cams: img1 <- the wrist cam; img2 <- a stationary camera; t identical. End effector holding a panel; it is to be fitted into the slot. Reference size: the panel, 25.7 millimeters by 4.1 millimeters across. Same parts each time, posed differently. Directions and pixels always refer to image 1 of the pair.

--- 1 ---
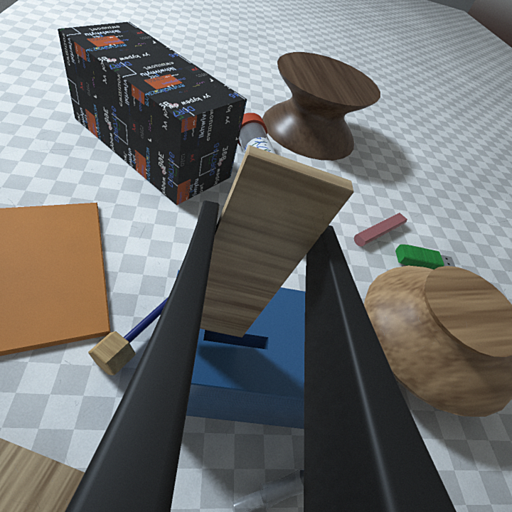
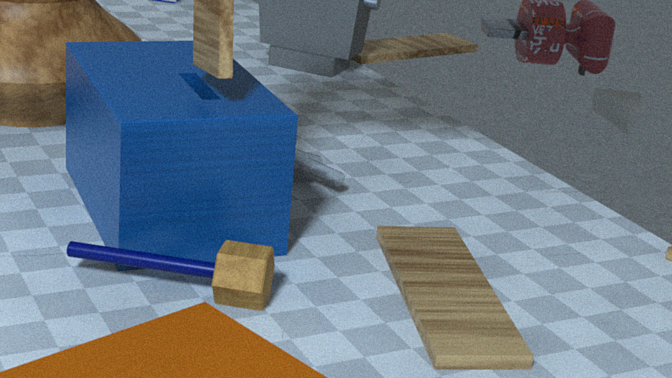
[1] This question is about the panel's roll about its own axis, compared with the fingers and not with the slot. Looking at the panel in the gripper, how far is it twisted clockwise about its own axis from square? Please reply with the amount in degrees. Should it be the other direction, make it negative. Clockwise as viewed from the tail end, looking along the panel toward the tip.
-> 0

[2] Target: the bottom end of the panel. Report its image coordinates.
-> (211, 326)

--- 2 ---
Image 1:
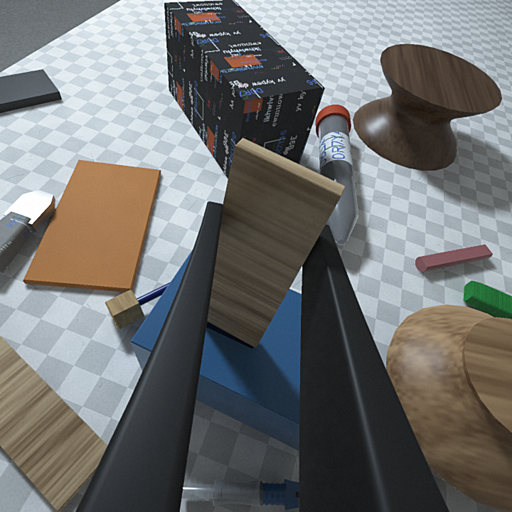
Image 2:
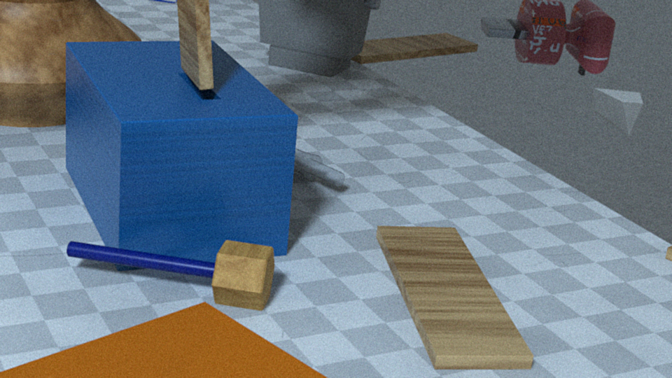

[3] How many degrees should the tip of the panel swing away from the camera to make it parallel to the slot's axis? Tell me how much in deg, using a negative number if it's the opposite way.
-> 5

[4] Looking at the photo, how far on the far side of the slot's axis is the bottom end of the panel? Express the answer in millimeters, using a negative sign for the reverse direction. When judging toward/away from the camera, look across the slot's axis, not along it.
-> 0

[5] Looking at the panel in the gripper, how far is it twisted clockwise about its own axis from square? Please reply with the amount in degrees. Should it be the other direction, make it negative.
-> 22

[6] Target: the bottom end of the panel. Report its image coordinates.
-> (229, 328)

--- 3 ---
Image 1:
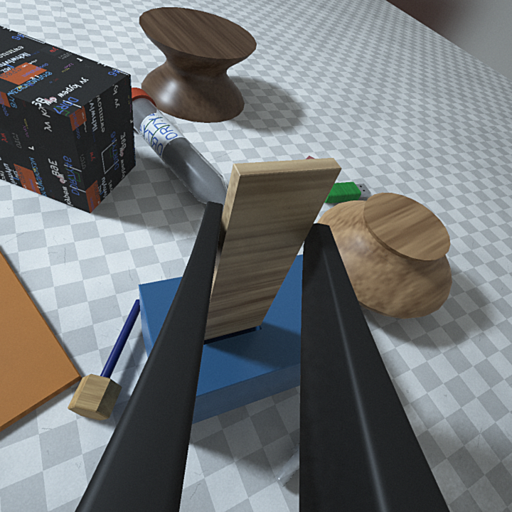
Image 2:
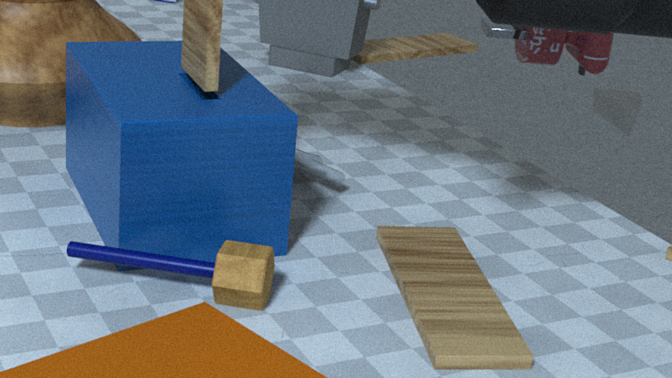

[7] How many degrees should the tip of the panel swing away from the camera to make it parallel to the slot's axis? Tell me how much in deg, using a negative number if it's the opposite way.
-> 0

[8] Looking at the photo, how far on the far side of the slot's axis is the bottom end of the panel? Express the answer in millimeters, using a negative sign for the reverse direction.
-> 0

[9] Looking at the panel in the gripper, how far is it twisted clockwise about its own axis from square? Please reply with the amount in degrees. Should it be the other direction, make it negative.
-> -25

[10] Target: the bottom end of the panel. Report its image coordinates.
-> (229, 328)

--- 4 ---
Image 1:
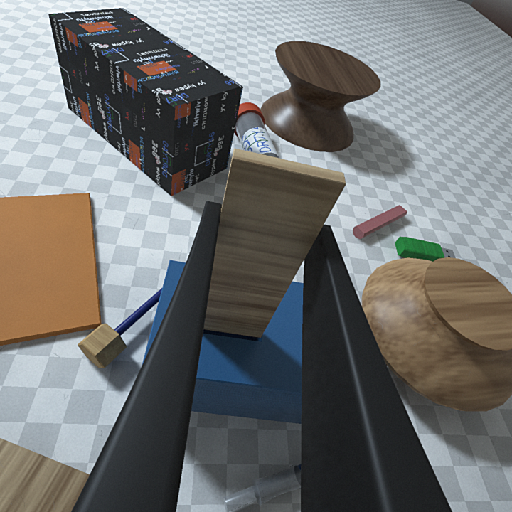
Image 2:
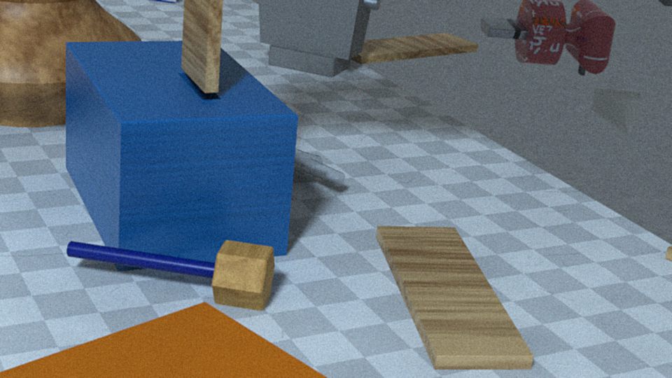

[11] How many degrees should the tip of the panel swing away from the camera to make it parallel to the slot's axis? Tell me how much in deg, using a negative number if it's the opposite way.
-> 0

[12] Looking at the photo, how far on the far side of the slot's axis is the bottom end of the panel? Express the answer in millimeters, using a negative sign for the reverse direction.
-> 0

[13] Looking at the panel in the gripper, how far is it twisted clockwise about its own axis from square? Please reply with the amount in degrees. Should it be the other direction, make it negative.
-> 0

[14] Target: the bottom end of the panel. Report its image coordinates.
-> (229, 328)
